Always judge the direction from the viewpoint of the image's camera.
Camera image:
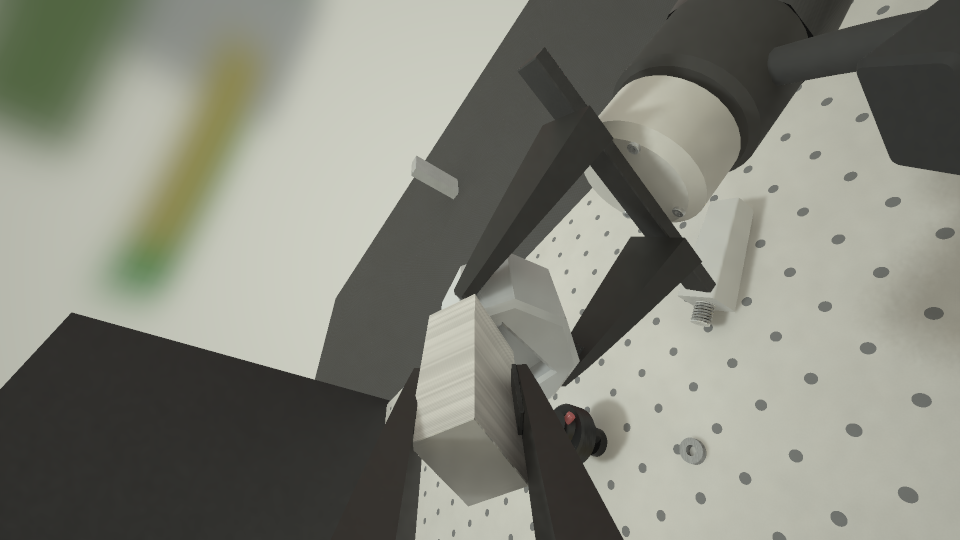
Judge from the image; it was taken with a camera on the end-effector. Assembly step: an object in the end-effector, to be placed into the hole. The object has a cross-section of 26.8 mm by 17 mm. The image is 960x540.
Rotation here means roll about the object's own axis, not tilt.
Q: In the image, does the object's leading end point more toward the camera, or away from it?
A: away
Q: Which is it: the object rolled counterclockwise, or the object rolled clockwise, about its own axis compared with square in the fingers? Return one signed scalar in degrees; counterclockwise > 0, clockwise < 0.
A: 28.6
